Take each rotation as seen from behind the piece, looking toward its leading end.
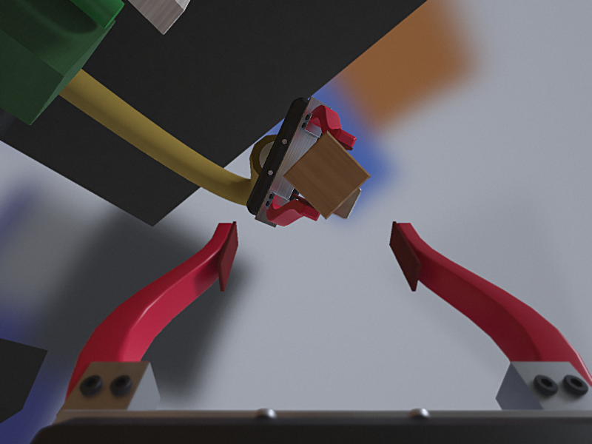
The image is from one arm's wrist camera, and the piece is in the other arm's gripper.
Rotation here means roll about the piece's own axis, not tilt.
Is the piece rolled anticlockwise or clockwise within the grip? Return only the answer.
Anticlockwise

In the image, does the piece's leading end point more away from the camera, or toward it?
Toward
